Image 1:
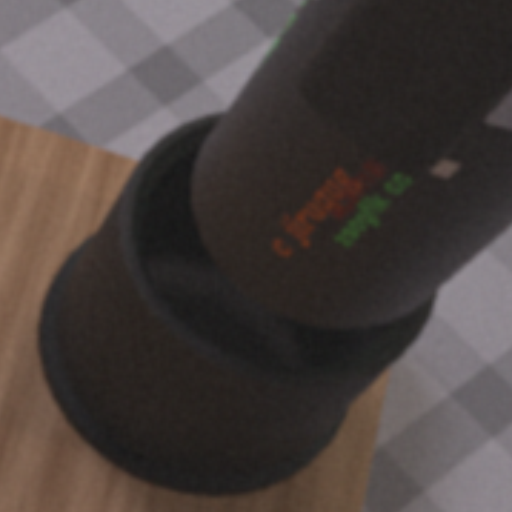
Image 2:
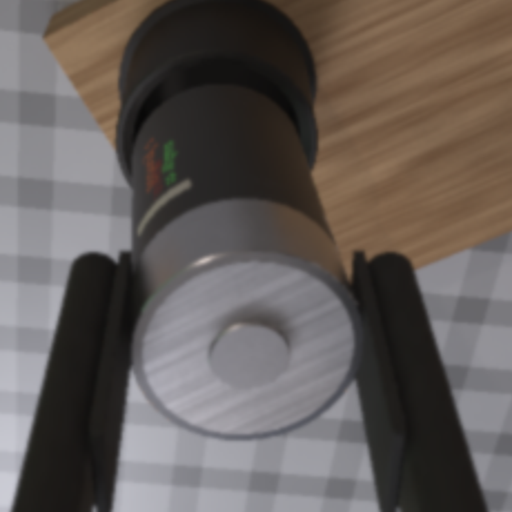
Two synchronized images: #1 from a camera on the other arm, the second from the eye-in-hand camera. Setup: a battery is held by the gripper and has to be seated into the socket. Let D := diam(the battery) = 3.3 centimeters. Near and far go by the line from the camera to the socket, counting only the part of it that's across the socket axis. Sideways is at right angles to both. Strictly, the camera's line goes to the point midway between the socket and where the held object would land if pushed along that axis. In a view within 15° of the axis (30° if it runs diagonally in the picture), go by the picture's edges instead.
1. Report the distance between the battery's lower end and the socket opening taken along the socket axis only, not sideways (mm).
10 mm
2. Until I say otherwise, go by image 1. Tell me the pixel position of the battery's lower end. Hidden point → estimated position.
[324, 206]
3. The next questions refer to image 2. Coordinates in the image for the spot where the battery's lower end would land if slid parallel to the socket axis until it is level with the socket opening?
[217, 138]
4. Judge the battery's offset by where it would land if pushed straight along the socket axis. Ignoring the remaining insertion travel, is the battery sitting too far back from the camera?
No.
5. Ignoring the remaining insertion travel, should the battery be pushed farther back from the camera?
Yes.
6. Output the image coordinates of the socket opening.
[216, 145]
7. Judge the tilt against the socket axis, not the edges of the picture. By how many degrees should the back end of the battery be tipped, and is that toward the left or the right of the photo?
4.4°, toward the left.
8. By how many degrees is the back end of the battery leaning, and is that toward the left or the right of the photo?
4.4°, toward the right.
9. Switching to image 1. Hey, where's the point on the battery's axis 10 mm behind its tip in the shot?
[360, 167]
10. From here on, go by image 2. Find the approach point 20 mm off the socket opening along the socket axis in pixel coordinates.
[216, 194]
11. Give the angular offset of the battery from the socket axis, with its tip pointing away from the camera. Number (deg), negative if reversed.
2.4
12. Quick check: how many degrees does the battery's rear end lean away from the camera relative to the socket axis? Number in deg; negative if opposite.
-2.4
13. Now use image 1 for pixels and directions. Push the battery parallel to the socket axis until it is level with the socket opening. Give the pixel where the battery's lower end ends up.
[289, 250]
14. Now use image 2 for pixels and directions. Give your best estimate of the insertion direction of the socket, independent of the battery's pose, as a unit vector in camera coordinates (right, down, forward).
[0.00, -0.51, 0.86]
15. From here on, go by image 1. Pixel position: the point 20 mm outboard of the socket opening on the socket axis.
[350, 153]
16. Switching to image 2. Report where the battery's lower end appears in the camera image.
[217, 162]
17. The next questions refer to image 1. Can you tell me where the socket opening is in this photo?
[280, 241]
